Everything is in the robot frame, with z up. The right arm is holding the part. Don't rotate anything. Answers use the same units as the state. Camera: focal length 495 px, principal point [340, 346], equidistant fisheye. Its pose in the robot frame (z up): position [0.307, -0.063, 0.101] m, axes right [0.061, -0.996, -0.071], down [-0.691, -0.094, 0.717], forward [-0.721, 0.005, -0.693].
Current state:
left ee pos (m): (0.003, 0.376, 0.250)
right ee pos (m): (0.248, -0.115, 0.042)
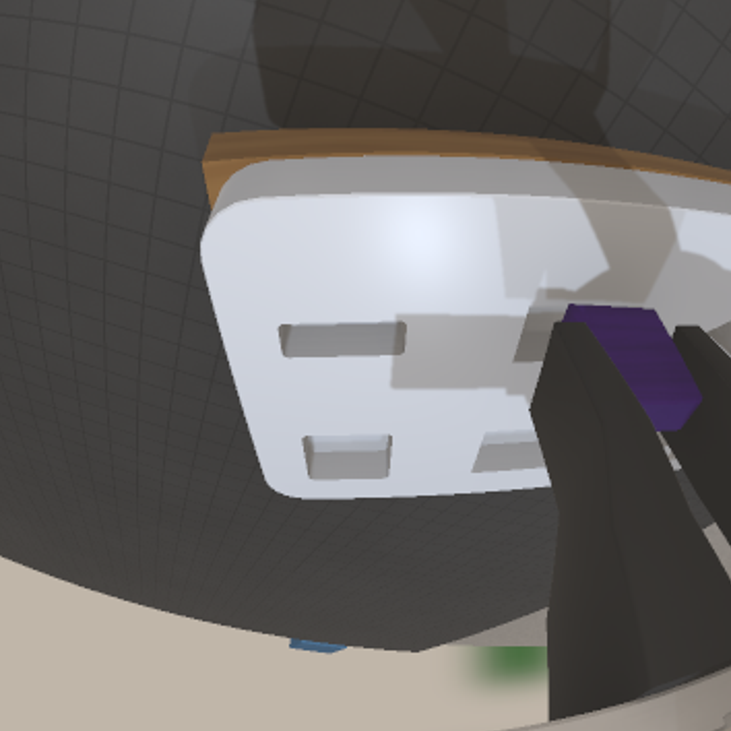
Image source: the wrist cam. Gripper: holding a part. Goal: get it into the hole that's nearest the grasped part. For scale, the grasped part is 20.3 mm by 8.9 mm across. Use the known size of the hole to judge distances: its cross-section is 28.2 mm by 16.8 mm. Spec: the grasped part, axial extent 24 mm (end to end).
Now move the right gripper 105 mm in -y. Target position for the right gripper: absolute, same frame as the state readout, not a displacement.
(0.248, -0.220, 0.042)
